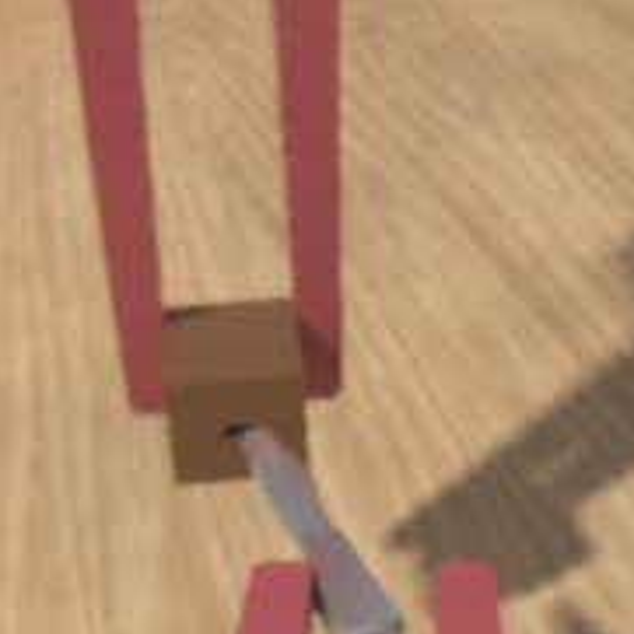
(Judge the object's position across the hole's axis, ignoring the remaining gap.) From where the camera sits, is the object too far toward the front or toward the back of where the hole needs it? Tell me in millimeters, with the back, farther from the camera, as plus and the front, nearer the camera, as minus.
-4 mm
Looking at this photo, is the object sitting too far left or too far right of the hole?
It's sitting too far right.
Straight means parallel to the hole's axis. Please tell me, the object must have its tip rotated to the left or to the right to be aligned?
To the right.
